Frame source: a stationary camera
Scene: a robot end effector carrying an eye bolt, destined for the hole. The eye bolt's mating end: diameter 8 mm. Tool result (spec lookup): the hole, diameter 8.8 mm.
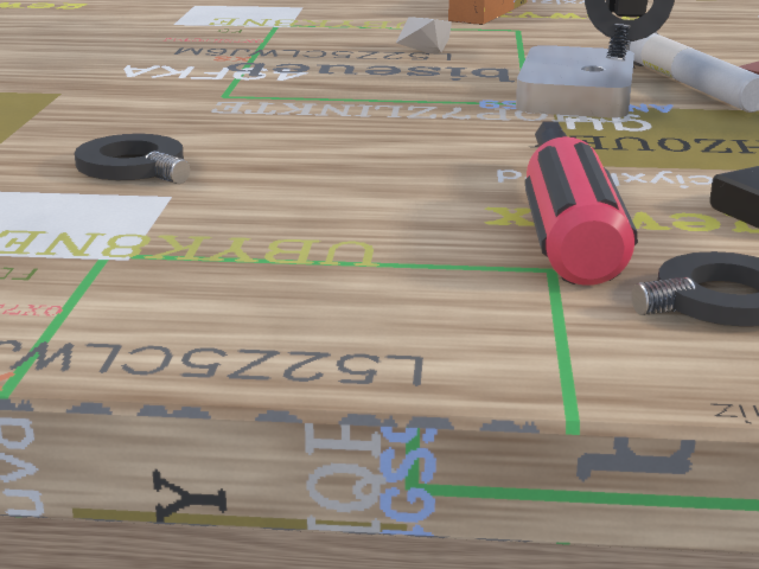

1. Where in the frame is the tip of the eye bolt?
(615, 59)
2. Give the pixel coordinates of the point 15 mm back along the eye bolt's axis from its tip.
(624, 20)
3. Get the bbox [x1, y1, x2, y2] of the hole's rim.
[581, 65, 604, 71]
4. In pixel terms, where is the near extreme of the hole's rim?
(592, 71)
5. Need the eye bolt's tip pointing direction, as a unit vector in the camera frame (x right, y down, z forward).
[-0.20, 0.97, 0.13]
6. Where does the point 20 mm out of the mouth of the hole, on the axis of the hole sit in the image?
(596, 16)
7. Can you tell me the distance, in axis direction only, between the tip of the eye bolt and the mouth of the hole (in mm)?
3.5 mm
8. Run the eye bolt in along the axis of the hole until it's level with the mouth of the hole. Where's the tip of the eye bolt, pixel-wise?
(614, 68)
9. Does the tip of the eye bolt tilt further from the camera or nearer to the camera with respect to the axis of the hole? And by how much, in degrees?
Nearer, 18.6°
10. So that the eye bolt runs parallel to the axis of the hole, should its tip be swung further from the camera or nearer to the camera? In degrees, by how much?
Further, 18.6°
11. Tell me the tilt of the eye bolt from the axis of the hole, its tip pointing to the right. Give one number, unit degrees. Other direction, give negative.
-7.8
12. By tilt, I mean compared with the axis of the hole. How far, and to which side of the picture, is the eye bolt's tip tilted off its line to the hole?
7.8° to the left
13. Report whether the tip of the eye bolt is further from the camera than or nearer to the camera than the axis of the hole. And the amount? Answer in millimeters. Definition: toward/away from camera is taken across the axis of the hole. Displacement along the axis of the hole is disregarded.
Further, 1.8 mm
